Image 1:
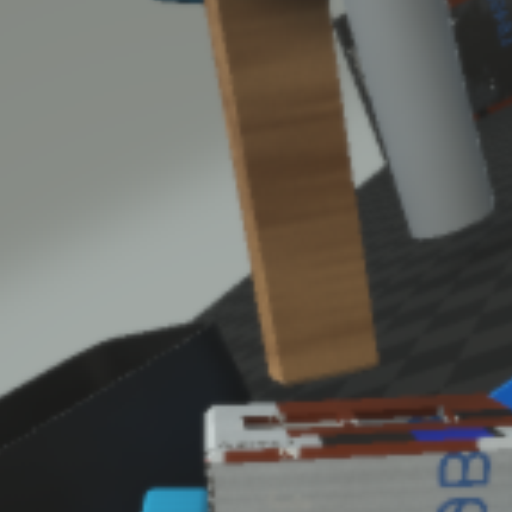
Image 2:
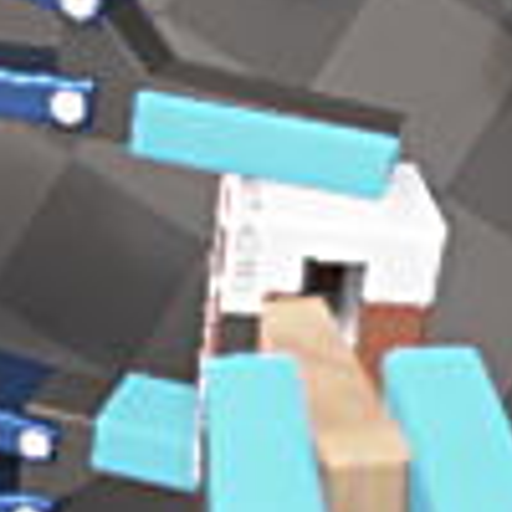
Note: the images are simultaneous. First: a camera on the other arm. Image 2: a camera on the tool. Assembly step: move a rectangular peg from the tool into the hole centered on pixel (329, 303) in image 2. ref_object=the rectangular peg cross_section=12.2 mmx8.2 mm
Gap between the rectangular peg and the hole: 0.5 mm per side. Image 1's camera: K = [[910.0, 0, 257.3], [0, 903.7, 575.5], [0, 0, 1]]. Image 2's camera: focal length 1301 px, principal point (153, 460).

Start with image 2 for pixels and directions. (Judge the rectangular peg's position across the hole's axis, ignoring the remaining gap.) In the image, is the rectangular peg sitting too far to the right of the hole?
No
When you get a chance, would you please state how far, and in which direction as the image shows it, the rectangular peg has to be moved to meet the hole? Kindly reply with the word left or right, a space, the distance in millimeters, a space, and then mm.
right 6.0 mm
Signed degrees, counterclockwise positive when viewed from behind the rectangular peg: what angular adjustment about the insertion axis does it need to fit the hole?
-7.6
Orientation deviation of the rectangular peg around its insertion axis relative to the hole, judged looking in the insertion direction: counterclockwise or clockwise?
counterclockwise
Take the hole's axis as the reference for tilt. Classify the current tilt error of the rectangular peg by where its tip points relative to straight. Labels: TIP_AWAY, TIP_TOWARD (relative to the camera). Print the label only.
TIP_AWAY
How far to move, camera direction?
2.2 mm toward the camera.
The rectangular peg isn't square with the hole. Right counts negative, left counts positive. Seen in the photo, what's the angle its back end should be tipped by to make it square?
4.9°
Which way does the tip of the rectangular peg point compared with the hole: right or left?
Left
